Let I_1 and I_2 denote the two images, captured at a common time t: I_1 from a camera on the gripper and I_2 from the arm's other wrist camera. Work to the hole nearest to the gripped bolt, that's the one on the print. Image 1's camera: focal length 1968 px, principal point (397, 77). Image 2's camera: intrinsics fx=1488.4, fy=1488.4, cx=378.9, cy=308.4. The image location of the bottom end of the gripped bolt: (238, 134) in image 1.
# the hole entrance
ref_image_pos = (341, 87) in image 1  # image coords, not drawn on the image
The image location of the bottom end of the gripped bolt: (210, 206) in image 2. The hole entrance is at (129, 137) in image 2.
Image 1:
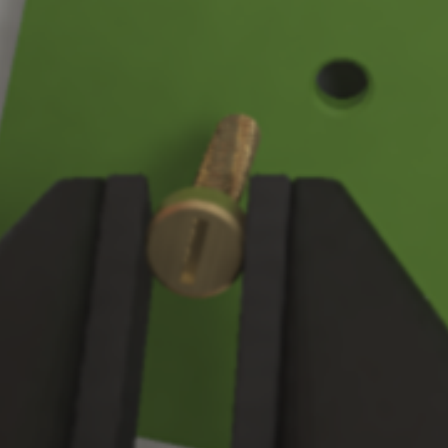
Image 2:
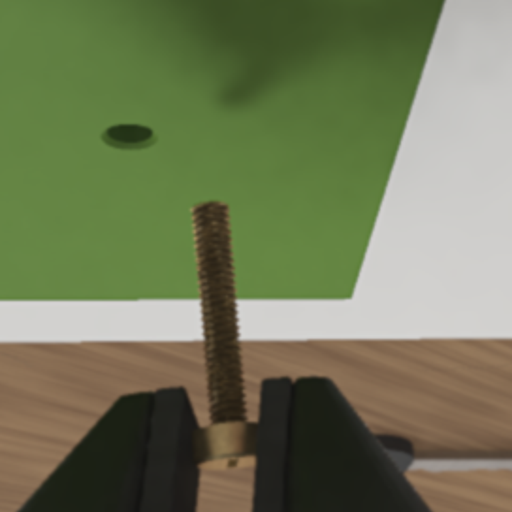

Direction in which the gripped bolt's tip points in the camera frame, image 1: [0.04, -0.29, 0.96]
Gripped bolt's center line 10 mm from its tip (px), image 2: (221, 332)
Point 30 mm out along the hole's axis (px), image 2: (128, 510)
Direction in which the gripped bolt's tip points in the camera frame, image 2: [-0.11, -0.96, 0.25]
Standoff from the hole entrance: 7 mm
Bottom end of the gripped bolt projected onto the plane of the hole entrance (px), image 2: (208, 126)
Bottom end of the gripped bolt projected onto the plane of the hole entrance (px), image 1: (245, 91)
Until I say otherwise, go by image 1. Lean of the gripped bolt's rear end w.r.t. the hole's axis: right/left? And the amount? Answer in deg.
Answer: 3 deg left
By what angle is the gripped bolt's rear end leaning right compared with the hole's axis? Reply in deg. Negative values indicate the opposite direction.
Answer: -3
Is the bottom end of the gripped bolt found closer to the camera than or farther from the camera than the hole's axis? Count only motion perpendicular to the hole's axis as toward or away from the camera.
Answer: Farther
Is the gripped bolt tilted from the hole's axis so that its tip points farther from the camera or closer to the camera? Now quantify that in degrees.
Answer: 6 deg farther
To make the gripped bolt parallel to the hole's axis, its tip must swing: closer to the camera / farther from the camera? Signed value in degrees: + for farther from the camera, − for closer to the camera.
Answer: -6
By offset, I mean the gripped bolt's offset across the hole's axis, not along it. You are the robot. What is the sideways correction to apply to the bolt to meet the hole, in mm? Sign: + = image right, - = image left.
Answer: +6 mm
